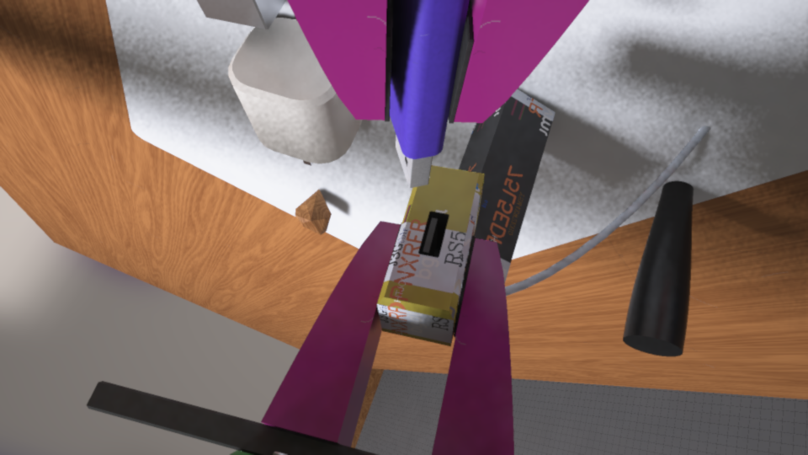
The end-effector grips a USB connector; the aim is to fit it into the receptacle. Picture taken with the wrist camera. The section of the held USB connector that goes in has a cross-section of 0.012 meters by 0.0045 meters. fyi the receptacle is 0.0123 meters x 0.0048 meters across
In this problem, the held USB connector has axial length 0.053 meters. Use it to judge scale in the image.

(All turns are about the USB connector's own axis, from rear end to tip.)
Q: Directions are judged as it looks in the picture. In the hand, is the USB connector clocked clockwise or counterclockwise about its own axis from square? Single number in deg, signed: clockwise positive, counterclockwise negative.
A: -15

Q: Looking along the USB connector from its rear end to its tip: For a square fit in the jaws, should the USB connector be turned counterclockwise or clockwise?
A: Clockwise
